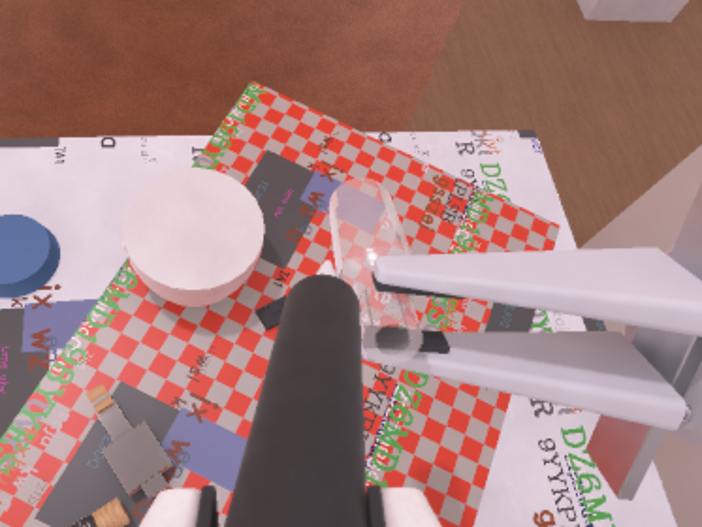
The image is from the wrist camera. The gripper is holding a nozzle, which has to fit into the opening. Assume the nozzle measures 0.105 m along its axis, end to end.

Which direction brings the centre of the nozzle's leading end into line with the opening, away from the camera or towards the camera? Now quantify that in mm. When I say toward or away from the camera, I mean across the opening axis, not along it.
28.5 mm away
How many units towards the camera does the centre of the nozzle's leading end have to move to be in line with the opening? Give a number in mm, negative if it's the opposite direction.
-28.5
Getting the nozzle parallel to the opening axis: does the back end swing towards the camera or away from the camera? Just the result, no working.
Away
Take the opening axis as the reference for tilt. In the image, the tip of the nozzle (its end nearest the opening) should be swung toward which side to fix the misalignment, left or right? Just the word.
left
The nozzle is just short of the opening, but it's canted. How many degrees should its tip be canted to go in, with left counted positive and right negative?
+3°
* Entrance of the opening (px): (392, 339)
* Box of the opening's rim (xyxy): [374, 324, 410, 354]
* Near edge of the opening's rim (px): (390, 324)
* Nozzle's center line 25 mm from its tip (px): (322, 305)
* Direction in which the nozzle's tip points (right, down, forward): [0.04, -0.30, 0.95]
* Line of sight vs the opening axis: 35°
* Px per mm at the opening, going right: 3.9
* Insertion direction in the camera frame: [-0.04, -0.43, 0.90]
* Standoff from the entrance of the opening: 7.4 mm
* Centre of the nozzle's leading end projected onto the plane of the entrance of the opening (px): (326, 250)
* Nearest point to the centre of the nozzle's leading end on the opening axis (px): (396, 356)
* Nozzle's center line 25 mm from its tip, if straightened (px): (333, 322)
